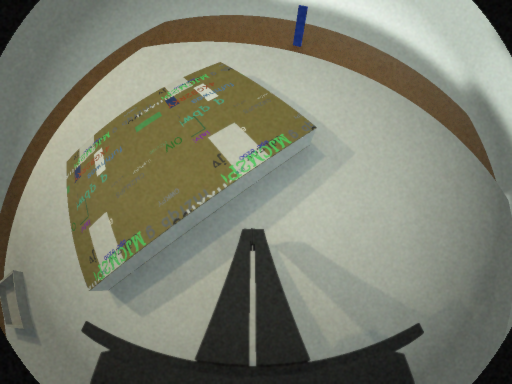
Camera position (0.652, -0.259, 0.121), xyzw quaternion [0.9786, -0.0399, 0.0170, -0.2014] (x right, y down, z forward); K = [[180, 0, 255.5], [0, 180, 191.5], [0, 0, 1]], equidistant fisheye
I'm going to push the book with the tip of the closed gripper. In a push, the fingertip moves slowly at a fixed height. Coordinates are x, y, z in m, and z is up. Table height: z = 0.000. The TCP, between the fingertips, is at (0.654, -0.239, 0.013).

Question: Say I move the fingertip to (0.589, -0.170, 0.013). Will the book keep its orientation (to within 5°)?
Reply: Yes

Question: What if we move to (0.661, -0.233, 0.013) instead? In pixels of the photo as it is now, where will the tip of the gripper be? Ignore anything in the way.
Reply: (262, 221)
